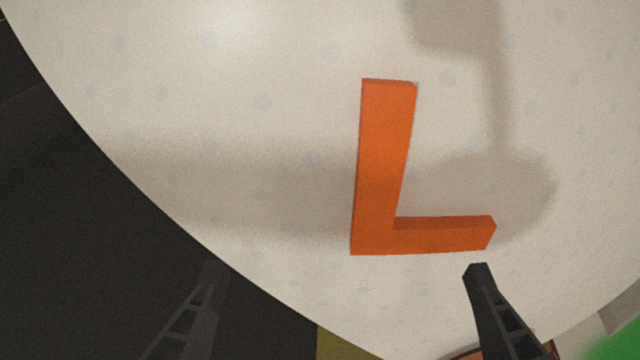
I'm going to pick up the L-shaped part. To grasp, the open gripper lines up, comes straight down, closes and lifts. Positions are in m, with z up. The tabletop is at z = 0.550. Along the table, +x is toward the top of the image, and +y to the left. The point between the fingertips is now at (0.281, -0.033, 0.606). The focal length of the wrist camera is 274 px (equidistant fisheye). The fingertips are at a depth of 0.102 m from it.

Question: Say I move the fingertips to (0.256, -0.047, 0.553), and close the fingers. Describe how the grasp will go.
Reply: A finger hits the L-shaped part on the way in.

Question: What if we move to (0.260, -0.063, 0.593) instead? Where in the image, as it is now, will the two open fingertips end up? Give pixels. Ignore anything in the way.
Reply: (307, 278) and (490, 271)

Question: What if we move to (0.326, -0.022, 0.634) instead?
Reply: (121, 237) and (524, 248)

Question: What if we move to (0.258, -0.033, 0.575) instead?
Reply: (253, 250) and (432, 252)

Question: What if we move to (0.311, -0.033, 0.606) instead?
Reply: (209, 212) and (492, 217)

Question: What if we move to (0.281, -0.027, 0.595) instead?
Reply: (223, 248) and (446, 252)

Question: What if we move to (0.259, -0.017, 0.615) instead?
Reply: (203, 308) and (419, 317)
